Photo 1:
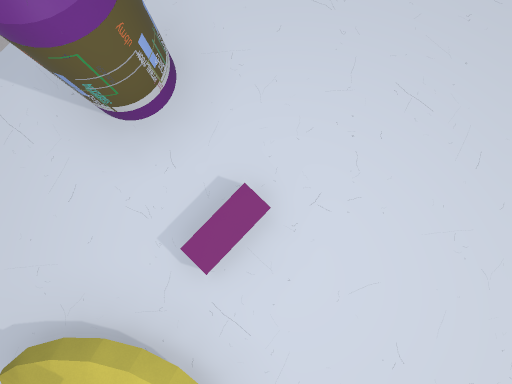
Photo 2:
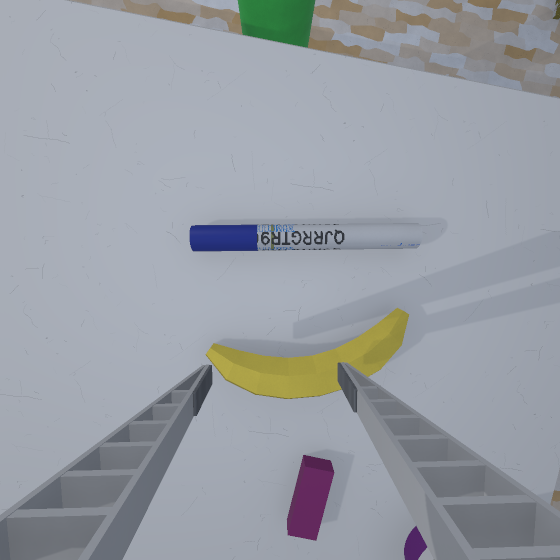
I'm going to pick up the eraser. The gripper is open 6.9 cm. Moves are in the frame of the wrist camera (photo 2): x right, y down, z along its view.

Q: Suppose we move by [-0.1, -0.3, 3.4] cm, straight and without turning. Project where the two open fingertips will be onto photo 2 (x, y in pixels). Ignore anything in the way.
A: [223, 352] and [325, 350]

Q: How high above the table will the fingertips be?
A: 0.0 cm

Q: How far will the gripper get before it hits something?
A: About 1.2 cm
